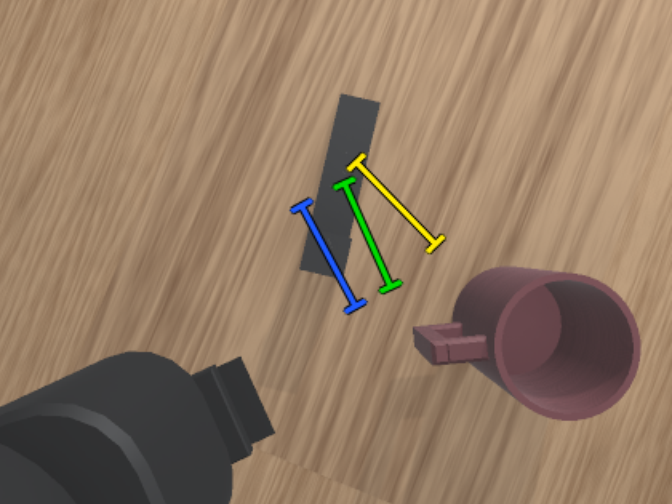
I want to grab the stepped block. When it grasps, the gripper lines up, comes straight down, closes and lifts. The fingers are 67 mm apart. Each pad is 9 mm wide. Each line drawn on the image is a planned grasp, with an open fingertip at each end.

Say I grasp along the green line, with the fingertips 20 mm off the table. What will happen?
The fingers miss it, and close on air.
